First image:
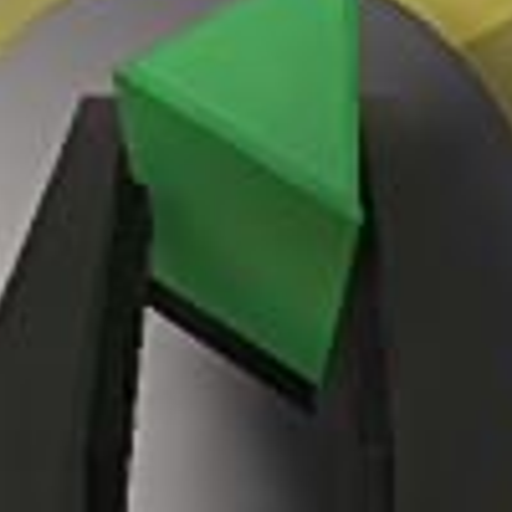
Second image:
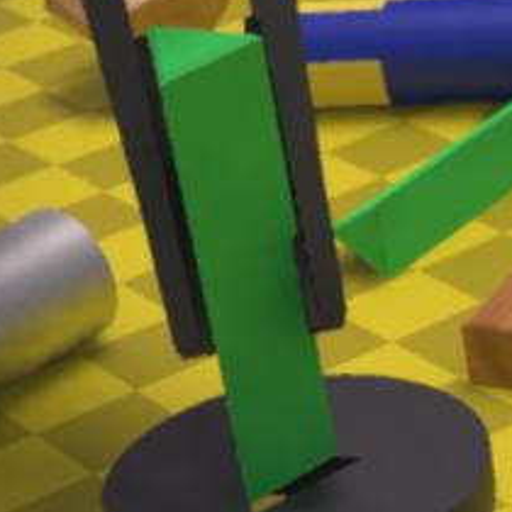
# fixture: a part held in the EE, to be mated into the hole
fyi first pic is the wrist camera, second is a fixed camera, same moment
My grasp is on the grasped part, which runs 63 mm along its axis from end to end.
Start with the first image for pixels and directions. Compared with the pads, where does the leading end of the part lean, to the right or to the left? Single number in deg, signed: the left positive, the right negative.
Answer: 0
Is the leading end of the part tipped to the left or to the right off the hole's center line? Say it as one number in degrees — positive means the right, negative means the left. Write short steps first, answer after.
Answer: Leading end at [262, 277]
50 mm back along its center line: [271, 123]
If it were straight, that would be at [259, 243]
The difference has a component of 11.7 px to the right
At about 17.68 px/mm, that's 11.7 / 17.68 = 0.7 mm
Its top leans asin(0.7 / 50) = 1° that way, so its leading end points to the left
So: -1
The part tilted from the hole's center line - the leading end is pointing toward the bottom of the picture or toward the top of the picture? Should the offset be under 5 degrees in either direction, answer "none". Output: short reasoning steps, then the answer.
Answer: Leading end at [262, 277]
50 mm back along its center line: [271, 123]
If it were straight, that would be at [259, 243]
The difference has a component of 120.1 px toward the top of the picture
At about 19.51 px/mm, that's 120.1 / 19.51 = 6.2 mm
Its top leans asin(6.2 / 50) = 7° that way, so its leading end points toward the bottom of the picture
So: Down
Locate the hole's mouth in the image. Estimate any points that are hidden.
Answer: [246, 282]
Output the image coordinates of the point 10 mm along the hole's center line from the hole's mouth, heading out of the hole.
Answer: [245, 278]
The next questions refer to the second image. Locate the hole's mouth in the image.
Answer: [284, 473]
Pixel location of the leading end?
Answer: [274, 470]
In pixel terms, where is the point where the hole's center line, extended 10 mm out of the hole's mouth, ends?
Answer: [272, 407]
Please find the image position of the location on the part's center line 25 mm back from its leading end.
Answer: [242, 313]
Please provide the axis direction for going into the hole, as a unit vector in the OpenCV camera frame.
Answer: [0.10, 0.83, 0.54]
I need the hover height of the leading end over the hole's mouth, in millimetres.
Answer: 1.0 mm
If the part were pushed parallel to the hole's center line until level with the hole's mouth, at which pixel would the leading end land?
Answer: [275, 476]
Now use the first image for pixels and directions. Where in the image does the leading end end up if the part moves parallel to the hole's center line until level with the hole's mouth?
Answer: [262, 277]
